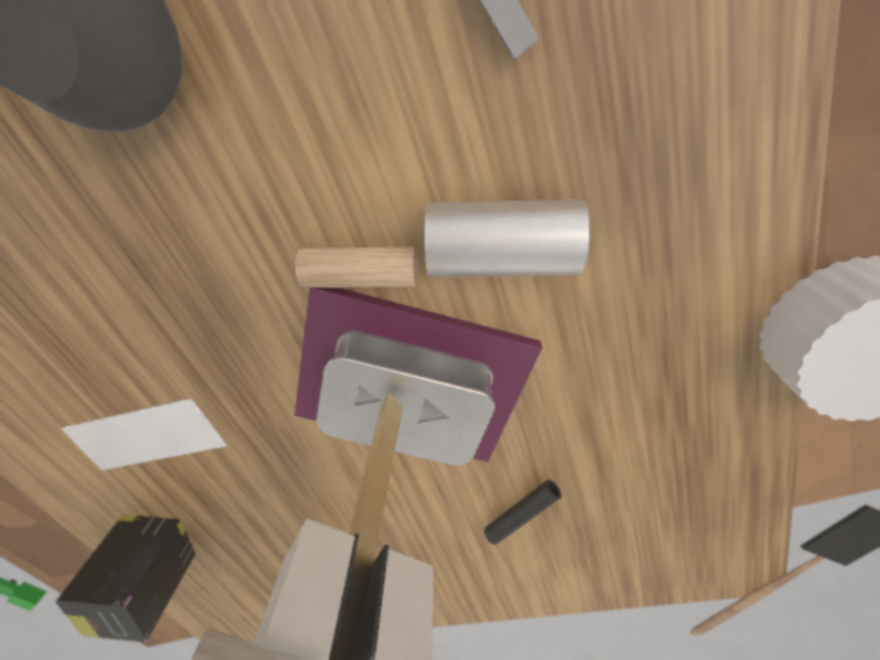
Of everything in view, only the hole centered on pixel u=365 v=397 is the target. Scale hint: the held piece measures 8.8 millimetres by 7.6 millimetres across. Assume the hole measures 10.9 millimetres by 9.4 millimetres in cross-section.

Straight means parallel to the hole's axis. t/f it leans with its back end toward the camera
false
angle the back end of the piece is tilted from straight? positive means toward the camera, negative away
-6°
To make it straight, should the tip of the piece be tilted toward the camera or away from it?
The tip should be tilted 6° away from the camera.
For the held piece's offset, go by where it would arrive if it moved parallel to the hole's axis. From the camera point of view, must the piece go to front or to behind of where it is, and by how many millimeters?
To behind, 4.3 mm
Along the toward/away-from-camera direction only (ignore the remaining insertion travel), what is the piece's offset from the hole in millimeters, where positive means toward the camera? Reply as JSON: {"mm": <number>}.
{"mm": 4.3}
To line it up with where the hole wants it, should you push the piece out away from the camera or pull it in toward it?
Push out
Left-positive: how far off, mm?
-9.9 mm
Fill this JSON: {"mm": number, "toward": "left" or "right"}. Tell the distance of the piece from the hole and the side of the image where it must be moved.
{"mm": 9.9, "toward": "left"}
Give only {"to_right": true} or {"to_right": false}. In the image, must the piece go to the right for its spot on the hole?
{"to_right": false}
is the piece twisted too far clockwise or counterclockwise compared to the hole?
clockwise
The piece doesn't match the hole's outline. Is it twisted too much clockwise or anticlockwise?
clockwise
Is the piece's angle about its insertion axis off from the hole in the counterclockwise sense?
No.
